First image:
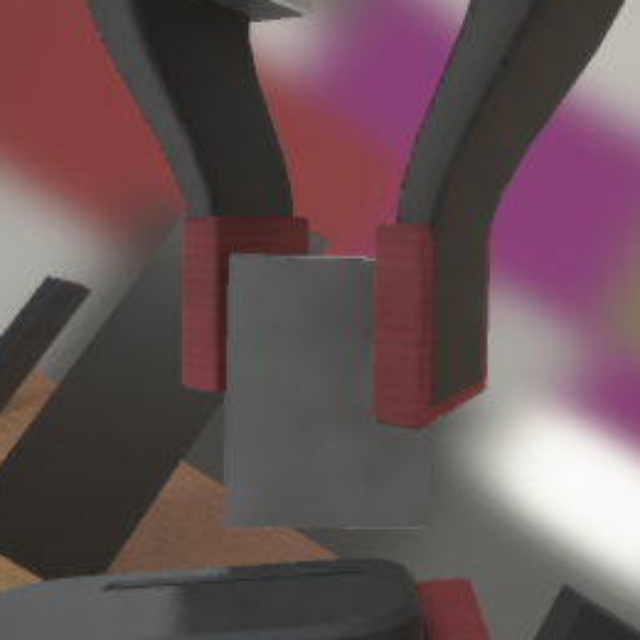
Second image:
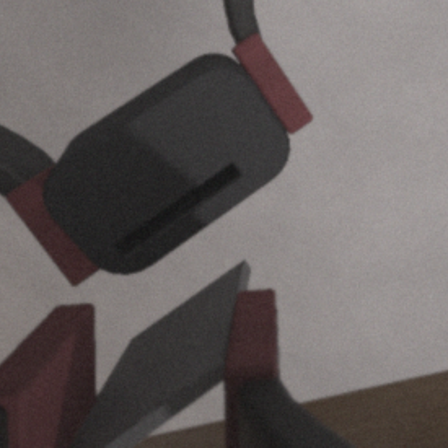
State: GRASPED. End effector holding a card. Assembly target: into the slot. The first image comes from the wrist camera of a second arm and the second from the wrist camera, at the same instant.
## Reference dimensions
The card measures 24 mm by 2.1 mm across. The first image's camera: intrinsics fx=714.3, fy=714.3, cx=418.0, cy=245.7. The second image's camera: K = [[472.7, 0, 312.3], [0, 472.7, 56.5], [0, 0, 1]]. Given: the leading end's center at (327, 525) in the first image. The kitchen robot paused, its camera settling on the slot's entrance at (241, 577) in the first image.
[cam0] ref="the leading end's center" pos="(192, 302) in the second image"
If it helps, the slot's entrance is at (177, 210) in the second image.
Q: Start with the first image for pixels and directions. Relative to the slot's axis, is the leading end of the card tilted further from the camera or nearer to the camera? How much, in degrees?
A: Further, 17 degrees
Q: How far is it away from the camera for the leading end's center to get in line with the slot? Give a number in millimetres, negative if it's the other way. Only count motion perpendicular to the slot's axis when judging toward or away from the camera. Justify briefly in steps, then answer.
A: The first image: leading end at (327, 525), slot at (241, 577)
The second image: leading end at (192, 302), slot at (177, 210)
Let g be the gap along the axis, d the offset away from the first image's camera, and s the offset to the right in the first image
s ≈ 9.0 mm
In the first image it looks 4.7 mm out along the axis: 0.98 g + 0.2 d - 0.01 s = 4.7
In the second image it looks 2.3 mm across the axis (right is positive): 0.64 d - 0.77 s = 2.3
Solving: g = 1.9 mm, d = 14.4 mm
=> -14.4
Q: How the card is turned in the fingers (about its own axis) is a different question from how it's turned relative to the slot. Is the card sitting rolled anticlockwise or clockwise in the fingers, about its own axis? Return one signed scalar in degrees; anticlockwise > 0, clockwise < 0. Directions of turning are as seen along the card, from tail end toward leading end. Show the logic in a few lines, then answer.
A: Across its leading end, its midline runs from (224, 524) to (427, 525)
Square in the fingers, that would run from (248, 501) to (416, 552)
So it's rolled about 32° anticlockwise
=> 32
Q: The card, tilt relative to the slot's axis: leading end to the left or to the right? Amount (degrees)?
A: Left, 2 degrees
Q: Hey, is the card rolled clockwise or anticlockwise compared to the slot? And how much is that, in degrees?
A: 0 degrees
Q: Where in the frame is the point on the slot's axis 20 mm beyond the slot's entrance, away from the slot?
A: (241, 367)
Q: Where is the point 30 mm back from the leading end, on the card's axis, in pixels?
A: (335, 274)
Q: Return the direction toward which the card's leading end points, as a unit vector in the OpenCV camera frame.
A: [-0.04, 1.00, 0.07]
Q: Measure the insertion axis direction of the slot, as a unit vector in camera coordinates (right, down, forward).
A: [0.05, 0.97, -0.22]
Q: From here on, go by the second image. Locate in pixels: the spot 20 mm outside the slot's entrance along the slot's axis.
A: (178, 277)
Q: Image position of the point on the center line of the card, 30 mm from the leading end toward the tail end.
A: (141, 420)
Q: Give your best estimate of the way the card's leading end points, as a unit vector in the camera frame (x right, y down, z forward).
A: [-0.06, 0.06, 1.00]
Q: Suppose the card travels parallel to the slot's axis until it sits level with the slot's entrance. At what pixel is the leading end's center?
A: (191, 295)
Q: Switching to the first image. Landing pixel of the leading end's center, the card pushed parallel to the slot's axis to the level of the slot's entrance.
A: (327, 542)
